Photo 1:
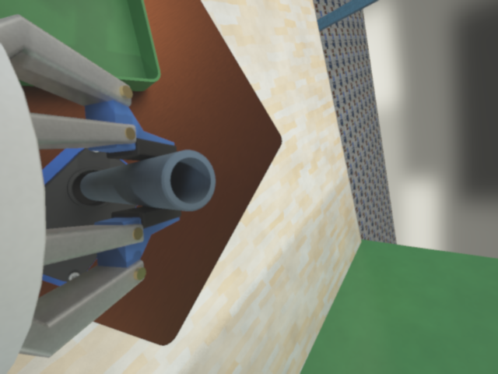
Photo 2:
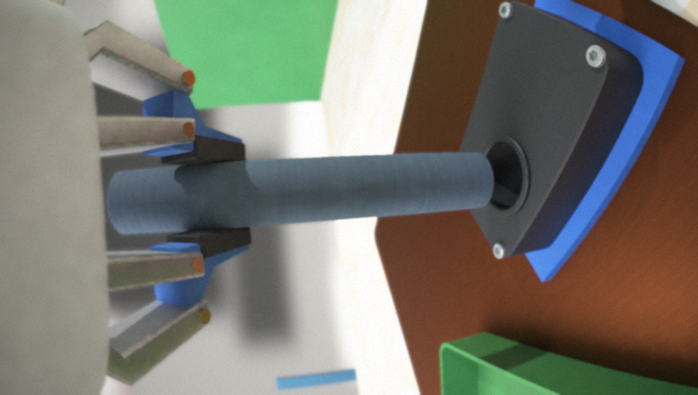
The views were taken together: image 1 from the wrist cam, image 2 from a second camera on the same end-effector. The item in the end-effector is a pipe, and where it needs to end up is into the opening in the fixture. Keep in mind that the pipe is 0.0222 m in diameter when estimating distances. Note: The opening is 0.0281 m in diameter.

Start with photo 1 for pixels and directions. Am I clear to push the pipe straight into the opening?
Yes. It's lined up and straight, so slide it straight in.
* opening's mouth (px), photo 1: (94,187)
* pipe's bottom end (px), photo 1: (97,186)
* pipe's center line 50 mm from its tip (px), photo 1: (118,184)
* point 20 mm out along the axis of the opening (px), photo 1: (100,187)
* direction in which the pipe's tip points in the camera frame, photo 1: [-0.72, 0.02, 0.69]
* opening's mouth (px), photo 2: (500,175)
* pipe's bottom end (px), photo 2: (477,180)
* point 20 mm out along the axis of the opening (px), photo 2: (460,177)
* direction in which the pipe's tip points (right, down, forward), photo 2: [0.98, -0.07, 0.21]
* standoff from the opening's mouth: 12.2 mm
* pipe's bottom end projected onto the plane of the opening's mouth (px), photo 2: (500,178)
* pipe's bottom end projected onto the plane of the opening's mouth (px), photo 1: (94,186)
